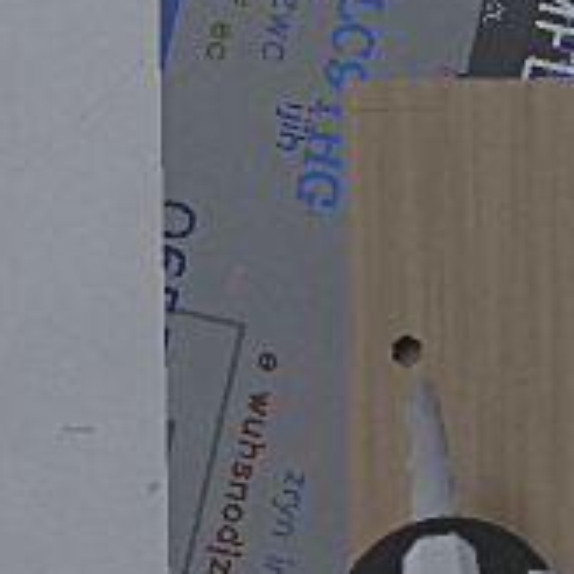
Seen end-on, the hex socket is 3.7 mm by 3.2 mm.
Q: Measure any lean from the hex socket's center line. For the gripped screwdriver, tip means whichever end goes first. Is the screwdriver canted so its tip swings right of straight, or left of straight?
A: Left

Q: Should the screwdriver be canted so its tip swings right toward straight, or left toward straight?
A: Right

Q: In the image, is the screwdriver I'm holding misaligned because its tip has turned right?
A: No

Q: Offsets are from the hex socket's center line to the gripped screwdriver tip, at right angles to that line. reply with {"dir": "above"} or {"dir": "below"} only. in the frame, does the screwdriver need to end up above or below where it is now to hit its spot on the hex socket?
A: {"dir": "above"}

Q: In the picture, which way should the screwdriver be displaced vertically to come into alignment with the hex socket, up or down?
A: Up

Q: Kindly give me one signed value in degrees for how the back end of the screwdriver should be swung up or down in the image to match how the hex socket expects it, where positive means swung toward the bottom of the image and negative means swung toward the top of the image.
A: -6°

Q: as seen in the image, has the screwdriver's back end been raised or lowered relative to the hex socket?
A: it's been lowered.

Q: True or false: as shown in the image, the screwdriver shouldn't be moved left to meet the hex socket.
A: False
